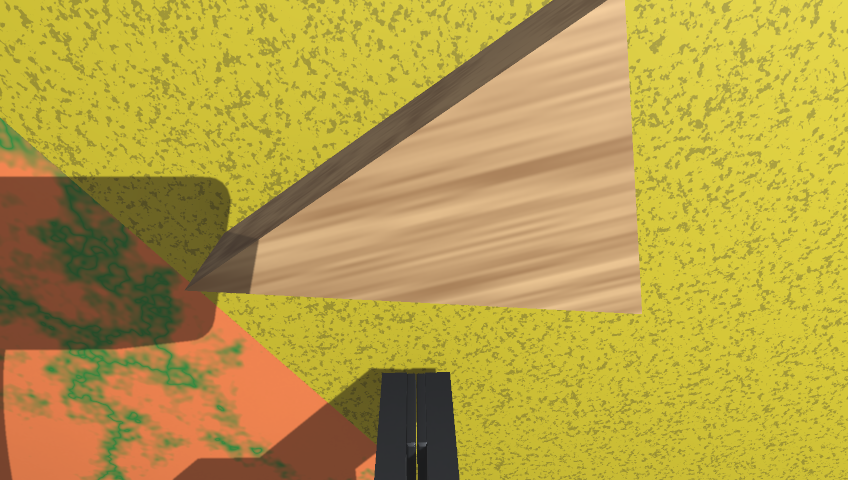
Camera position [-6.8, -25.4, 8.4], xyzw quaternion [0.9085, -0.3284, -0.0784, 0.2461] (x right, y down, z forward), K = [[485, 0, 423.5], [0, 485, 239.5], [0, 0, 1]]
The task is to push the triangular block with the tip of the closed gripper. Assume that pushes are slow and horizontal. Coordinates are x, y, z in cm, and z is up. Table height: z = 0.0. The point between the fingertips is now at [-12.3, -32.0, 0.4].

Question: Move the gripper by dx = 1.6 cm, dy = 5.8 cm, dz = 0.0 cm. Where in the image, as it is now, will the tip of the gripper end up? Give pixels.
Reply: [269, 169]

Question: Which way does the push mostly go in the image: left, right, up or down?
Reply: up

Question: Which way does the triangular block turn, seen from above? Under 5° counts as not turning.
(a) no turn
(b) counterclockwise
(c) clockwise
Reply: c

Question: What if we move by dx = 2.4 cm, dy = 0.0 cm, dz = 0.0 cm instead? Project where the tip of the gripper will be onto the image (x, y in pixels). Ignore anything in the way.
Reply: [500, 343]

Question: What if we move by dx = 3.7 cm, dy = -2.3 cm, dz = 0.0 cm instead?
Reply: [607, 373]
